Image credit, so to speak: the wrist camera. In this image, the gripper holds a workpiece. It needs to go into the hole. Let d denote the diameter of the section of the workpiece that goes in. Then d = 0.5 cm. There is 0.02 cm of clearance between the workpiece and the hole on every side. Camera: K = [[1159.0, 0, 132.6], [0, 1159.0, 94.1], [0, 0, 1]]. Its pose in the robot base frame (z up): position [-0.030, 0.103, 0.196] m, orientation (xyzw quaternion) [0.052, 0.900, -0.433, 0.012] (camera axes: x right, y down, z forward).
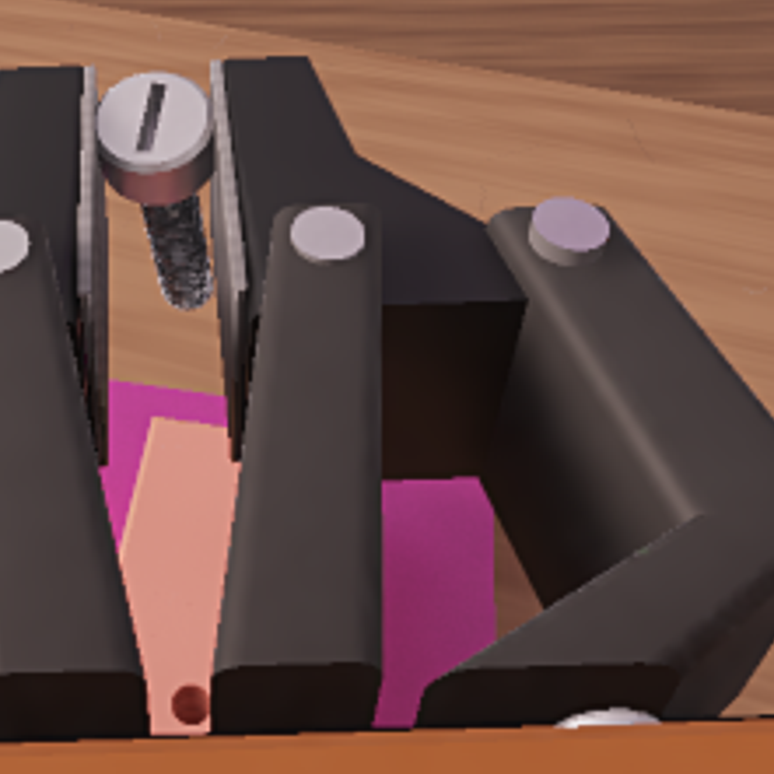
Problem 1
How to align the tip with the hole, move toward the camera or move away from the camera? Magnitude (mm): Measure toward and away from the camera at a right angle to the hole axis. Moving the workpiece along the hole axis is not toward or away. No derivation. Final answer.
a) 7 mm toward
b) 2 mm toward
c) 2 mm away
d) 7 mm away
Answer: b

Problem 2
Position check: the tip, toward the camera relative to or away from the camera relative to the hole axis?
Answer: away

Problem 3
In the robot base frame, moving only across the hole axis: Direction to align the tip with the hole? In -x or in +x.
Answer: +x

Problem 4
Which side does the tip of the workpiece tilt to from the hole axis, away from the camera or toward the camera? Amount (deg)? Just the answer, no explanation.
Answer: 13° away

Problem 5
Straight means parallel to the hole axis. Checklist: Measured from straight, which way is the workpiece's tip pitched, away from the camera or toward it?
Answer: The tip is pitched 13° away from the camera.

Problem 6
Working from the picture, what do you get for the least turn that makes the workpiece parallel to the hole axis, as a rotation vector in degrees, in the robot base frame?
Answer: [13, -5, 0]

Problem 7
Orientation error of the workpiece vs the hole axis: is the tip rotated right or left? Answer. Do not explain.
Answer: right

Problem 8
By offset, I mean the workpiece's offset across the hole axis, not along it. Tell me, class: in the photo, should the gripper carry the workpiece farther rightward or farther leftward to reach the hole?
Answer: It should carry it farther leftward.

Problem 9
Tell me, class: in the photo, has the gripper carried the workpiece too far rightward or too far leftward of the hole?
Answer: It has carried it too far rightward.

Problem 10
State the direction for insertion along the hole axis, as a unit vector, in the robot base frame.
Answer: [0.00, 0.00, -1.00]
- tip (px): (188, 288)
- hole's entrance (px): (191, 704)
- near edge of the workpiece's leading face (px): (190, 311)
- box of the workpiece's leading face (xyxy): [162, 265, 213, 311]
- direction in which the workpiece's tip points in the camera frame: [0.14, 0.61, 0.78]
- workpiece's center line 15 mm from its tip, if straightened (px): (181, 170)
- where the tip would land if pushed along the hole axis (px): (209, 687)
